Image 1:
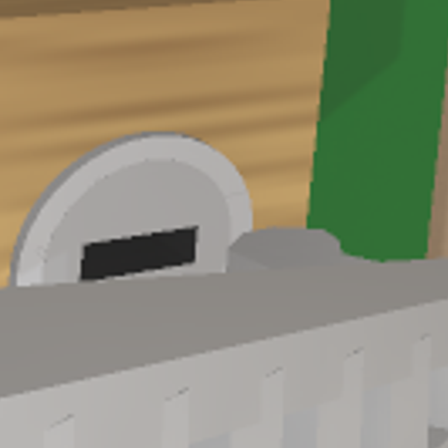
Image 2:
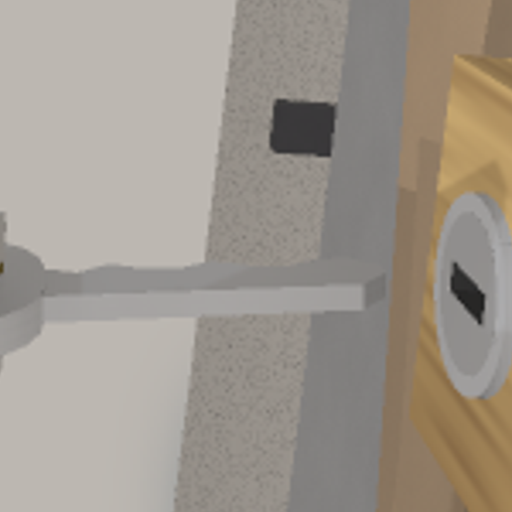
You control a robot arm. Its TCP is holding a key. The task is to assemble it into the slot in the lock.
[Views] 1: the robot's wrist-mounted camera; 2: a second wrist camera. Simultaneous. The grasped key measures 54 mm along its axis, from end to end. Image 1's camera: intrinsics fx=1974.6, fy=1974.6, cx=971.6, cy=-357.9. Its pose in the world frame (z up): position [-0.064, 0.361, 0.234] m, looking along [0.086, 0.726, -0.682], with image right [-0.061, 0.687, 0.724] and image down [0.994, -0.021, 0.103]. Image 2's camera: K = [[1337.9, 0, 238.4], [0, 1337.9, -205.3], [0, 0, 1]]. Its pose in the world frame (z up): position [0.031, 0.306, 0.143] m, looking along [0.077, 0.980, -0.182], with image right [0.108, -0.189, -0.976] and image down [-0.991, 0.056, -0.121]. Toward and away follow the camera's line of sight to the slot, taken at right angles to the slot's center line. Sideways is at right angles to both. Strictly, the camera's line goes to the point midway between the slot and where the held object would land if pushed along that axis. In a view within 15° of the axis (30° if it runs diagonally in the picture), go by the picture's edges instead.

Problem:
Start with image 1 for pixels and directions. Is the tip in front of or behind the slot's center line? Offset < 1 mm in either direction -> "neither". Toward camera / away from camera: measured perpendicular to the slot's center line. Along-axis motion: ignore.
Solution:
behind

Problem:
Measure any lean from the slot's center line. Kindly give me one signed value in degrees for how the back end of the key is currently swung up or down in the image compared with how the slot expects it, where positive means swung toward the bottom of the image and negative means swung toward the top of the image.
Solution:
-5°

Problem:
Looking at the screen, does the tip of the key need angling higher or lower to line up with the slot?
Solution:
Higher
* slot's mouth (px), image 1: [139, 253]
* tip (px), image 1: [258, 245]
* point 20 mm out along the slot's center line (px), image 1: [269, 347]
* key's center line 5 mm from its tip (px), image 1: [292, 260]
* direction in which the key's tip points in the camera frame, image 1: [-0.74, -0.01, 0.68]
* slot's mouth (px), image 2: [467, 292]
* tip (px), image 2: [382, 280]
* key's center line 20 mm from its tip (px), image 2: [173, 288]
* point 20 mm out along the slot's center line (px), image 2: [254, 280]
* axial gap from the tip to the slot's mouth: 6.1 mm
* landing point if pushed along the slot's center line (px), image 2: [443, 284]
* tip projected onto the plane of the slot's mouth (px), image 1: [220, 220]

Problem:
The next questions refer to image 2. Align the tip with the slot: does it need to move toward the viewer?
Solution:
yes

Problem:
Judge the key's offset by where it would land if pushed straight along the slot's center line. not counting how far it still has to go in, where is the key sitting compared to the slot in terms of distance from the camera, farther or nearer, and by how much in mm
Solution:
farther, 6.3 mm
